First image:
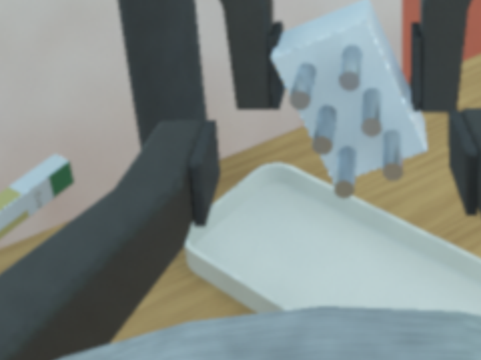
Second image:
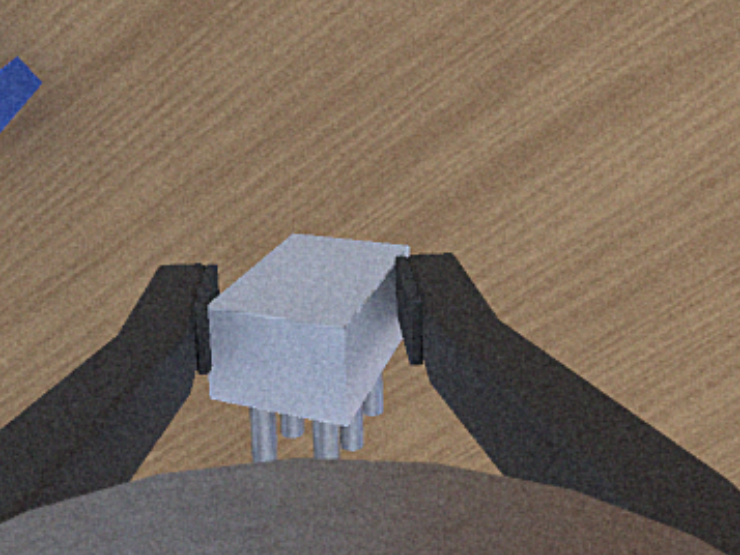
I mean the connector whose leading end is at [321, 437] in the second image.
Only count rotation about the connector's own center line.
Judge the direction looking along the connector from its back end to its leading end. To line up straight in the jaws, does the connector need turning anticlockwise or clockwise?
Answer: anticlockwise
